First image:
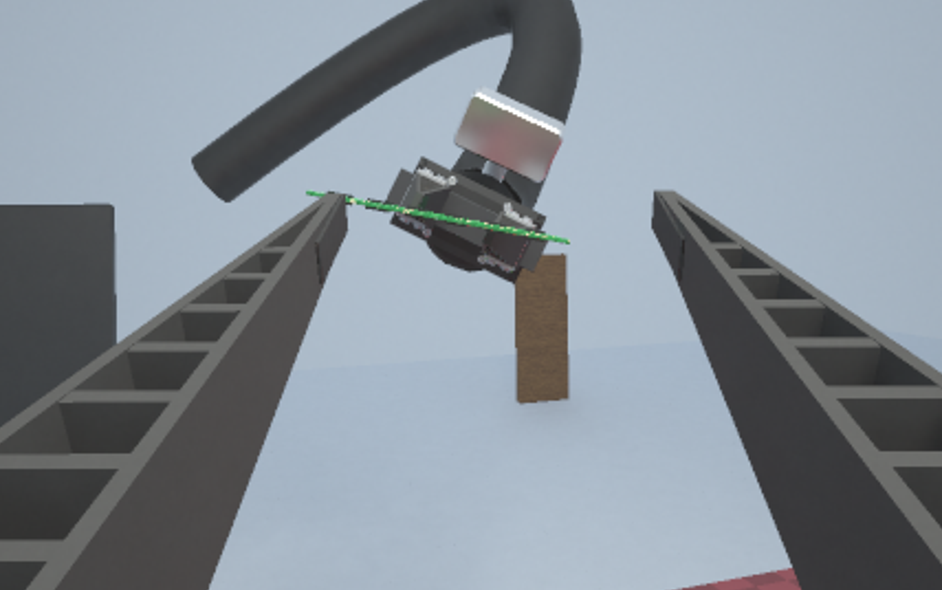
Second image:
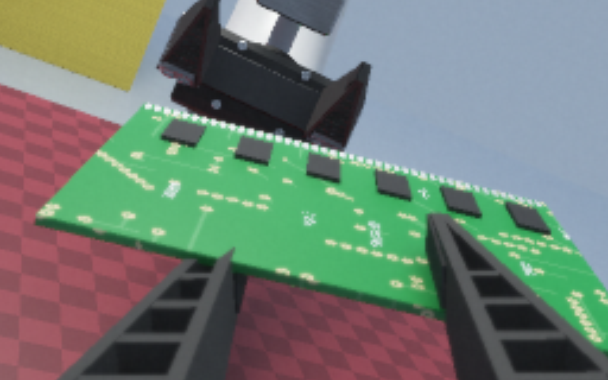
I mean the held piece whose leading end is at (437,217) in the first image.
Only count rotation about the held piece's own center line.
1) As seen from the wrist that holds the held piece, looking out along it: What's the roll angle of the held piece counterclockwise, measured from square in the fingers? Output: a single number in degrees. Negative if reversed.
-15
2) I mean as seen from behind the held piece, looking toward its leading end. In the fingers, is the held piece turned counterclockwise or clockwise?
Clockwise
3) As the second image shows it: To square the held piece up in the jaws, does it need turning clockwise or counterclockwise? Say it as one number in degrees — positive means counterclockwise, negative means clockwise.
+15
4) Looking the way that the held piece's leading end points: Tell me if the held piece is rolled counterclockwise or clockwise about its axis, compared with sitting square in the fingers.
Clockwise
